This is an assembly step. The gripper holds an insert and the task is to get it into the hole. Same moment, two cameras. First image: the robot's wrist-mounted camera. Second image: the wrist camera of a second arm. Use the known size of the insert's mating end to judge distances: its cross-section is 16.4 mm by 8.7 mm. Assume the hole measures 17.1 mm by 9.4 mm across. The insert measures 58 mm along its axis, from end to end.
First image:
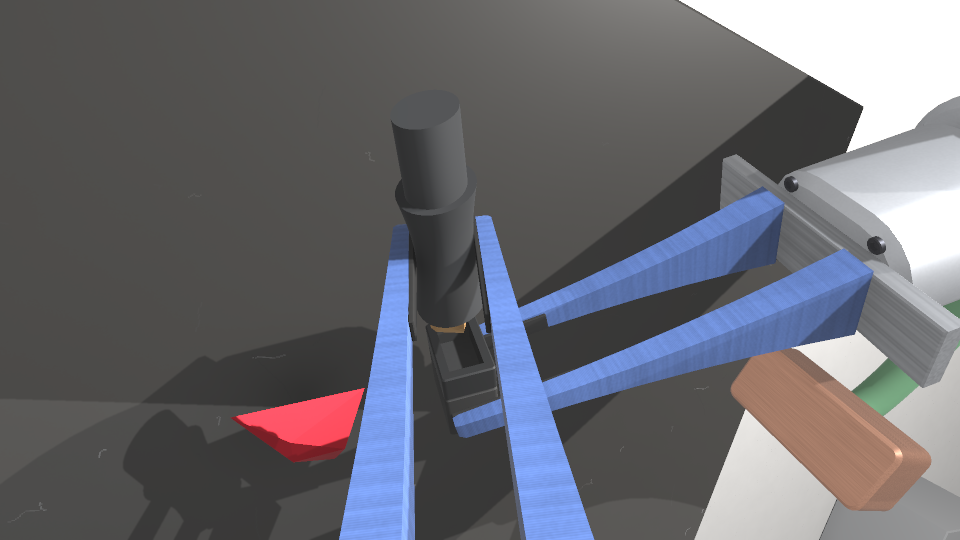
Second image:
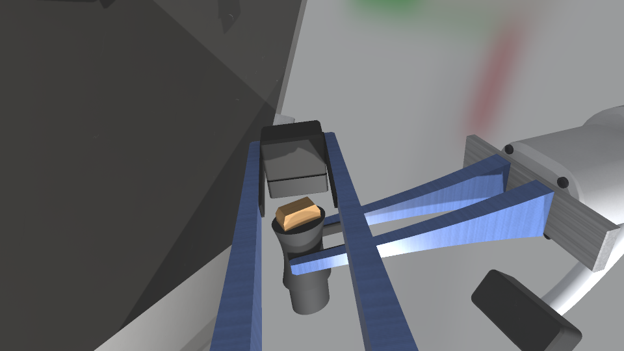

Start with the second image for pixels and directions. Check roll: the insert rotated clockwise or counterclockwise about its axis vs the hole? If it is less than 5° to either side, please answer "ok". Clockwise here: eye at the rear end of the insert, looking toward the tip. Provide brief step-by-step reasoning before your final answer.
Across its tip, its midline runs from (281, 211) to (311, 200)
Matched to the hole, that would run from (280, 208) to (313, 203)
So it's rolled about 23° clockwise
Answer: Clockwise
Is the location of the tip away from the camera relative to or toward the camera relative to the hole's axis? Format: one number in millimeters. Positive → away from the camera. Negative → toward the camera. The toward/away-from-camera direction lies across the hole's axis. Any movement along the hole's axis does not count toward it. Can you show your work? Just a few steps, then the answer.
The second image: tip at (296, 205), hole at (298, 185)
The first image: tip at (454, 314), hole at (458, 344)
Let g be the gap along the axis, d the offset away from the second image's camera, and s the offset to the right in the second image
s ≈ -1.9 mm
In the second image it looks 8.2 mm out along the axis: 0.84 g - 0.54 d = 8.2
In the first image it looks -0.2 mm across the axis (right is positive): -0.99 d + 0.11 s = -0.2
Solving: g = 9.8 mm, d = 0.0 mm
Answer: 0.0
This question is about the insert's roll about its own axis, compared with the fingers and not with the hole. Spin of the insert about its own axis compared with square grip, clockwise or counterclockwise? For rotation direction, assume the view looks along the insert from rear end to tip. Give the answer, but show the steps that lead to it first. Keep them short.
Across its tip, its midline runs from (281, 211) to (311, 200)
Square in the fingers, that would run from (280, 209) to (312, 202)
So it's rolled about 13° clockwise
Answer: Clockwise
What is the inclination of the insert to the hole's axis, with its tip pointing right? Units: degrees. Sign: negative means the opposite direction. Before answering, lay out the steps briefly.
Tip at (296, 205)
50 mm back along its center line: (309, 290)
If it were straight, that would be at (309, 290)
The difference has a component of 0.0 px right
At about 2.1 px/mm, that's 0.0 / 2.1 = 0.0 mm
Its rear end leans asin(0.0 / 50) = 0° that way
Answer: 0
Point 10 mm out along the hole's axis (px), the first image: (455, 318)
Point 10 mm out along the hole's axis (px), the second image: (301, 205)
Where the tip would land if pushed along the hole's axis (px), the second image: (293, 186)
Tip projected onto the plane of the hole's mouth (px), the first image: (457, 339)
